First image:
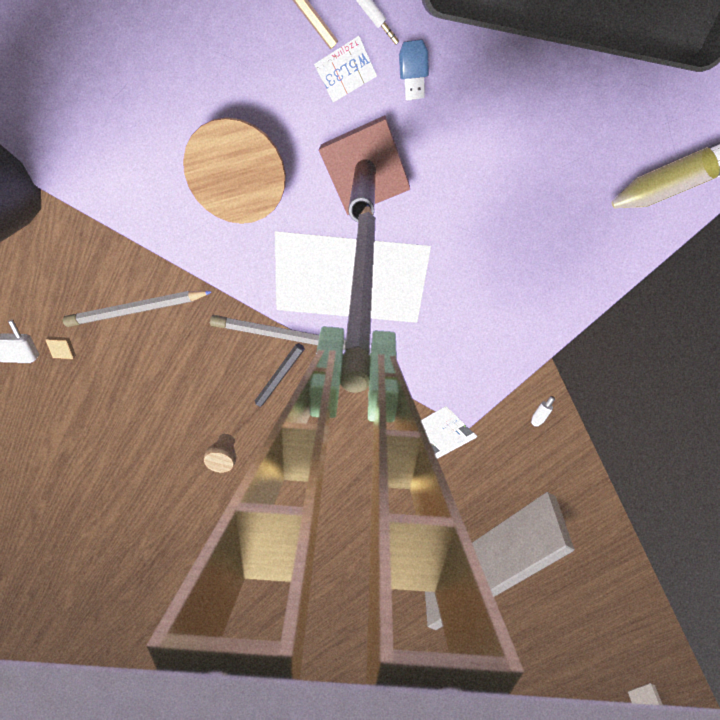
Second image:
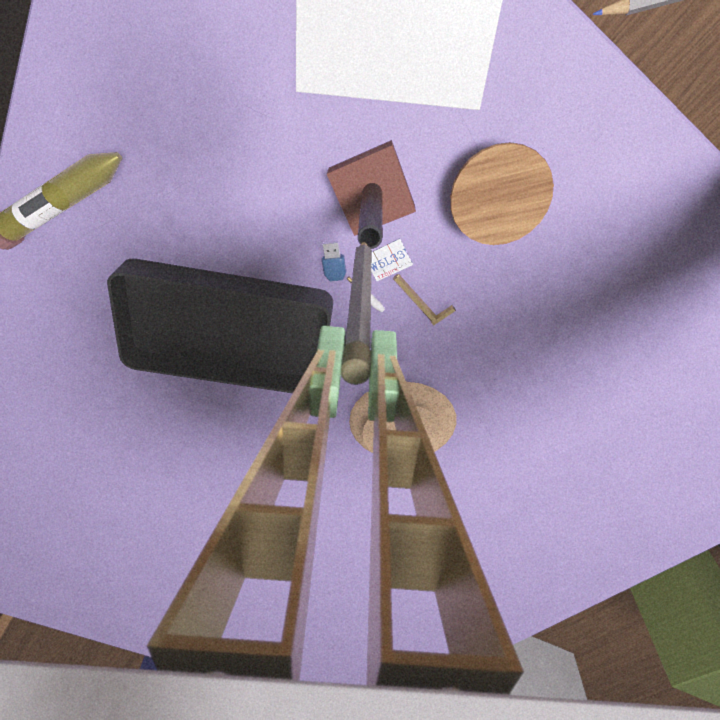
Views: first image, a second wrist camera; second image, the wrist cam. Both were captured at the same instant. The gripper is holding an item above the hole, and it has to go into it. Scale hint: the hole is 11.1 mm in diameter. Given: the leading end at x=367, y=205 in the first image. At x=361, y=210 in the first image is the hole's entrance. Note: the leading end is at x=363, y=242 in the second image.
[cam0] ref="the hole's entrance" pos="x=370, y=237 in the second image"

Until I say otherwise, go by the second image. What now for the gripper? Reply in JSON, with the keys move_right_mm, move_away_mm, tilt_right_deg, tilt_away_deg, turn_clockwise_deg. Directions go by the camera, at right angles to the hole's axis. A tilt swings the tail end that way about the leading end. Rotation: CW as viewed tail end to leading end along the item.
{"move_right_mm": 3.3, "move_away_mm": -3.1, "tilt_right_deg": 0, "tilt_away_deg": 5, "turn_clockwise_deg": 0}
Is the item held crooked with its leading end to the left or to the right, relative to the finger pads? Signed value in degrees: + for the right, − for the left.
0
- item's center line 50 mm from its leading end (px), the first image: x=364, y=251
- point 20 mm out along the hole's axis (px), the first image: x=360, y=224
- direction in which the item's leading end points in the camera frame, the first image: [0.04, -0.66, 0.75]
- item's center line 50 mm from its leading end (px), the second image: x=361, y=274
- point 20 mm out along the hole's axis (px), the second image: x=369, y=252
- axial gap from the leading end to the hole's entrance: 0.2 mm
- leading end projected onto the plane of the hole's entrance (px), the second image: x=363, y=242
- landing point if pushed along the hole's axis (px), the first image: x=367, y=205
